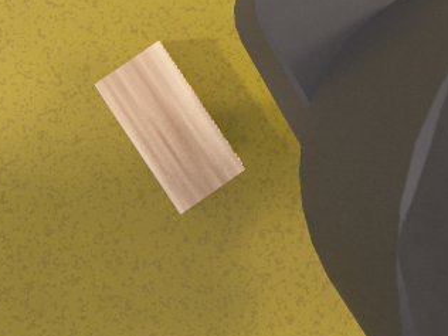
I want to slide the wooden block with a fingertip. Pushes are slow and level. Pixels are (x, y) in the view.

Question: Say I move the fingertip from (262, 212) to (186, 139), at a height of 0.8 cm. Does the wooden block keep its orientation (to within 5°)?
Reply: Yes
